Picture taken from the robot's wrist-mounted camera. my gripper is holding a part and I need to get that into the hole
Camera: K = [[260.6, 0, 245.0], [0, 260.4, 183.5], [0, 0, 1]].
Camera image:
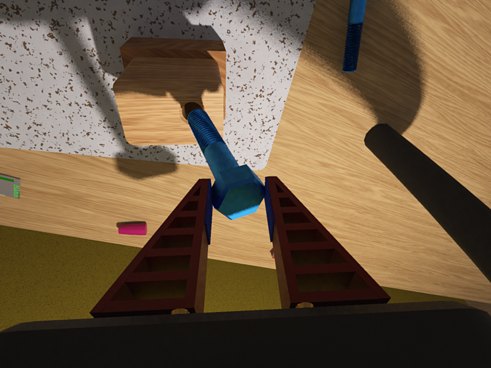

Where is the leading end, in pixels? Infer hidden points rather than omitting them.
(197, 118)
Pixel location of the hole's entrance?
(192, 113)
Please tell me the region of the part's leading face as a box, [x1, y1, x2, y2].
[188, 109, 207, 127]
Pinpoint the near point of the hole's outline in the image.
(192, 103)
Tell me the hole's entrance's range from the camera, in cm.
21.2 cm
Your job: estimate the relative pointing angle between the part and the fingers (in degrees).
19
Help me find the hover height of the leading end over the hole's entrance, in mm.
10.8
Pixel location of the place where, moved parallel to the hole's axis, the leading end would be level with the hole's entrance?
(197, 112)
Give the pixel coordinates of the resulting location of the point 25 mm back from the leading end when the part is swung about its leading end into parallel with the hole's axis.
(197, 134)
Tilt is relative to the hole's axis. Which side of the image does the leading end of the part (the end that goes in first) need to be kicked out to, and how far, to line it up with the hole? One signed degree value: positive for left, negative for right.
-14°
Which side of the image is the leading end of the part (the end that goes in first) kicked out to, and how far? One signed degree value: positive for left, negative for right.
14°
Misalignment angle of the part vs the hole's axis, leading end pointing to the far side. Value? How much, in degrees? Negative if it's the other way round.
0
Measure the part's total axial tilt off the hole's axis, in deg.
14
